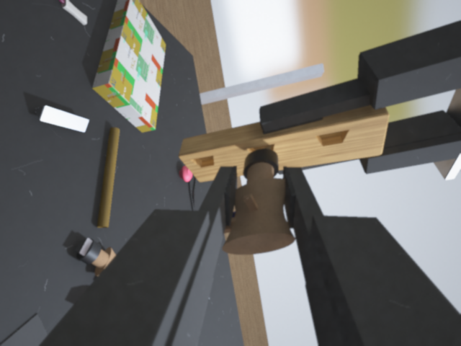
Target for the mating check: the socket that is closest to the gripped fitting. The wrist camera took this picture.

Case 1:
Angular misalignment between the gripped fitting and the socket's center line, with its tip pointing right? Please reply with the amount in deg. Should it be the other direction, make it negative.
1
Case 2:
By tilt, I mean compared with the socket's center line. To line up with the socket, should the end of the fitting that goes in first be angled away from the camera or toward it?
toward
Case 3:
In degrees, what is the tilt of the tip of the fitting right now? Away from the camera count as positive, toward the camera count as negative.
+16°
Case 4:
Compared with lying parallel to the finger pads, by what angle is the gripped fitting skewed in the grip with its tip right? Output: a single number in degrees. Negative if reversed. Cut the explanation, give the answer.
1
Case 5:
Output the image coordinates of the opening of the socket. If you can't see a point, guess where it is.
[262, 151]
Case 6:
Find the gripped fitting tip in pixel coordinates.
[261, 154]
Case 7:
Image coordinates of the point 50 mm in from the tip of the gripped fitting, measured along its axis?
[258, 213]
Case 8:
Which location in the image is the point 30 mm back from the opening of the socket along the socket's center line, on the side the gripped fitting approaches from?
[262, 192]
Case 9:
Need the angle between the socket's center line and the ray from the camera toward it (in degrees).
48°
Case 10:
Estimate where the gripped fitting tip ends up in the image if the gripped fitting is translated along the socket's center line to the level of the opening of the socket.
[261, 152]
